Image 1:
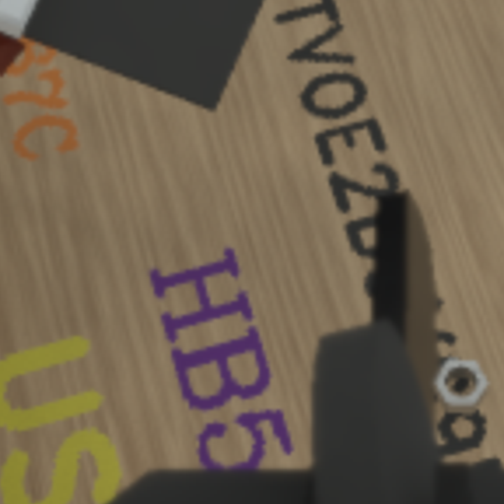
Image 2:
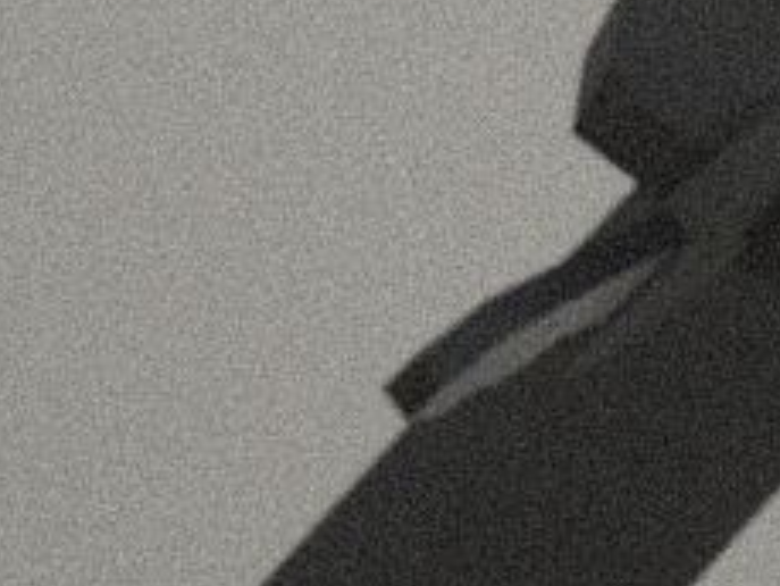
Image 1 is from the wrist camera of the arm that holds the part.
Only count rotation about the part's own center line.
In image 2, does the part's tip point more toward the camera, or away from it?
toward

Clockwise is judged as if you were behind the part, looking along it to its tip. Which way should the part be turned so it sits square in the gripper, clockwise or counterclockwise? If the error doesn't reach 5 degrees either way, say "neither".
clockwise
